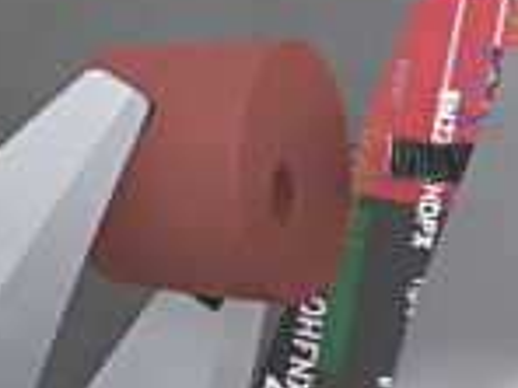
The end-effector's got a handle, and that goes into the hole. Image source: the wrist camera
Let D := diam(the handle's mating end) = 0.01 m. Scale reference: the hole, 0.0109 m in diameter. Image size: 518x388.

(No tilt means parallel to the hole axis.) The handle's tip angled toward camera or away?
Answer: toward

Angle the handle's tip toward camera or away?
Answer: away

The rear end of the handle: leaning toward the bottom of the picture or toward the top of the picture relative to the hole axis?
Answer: down

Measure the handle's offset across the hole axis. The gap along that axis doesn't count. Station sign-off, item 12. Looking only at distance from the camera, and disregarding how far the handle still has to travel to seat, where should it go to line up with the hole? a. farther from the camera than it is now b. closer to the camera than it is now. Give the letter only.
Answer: b

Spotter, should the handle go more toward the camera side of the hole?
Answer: Yes

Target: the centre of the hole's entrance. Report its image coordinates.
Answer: (287, 195)

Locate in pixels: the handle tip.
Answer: (387, 157)

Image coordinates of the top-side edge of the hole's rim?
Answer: (287, 165)

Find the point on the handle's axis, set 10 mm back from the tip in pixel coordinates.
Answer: (443, 162)

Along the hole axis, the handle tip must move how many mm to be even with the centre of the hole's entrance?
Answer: 16.5 mm

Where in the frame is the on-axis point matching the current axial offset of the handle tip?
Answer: (374, 198)

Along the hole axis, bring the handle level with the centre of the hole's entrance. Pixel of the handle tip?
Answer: (304, 156)

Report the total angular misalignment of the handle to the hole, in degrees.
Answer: 16 deg
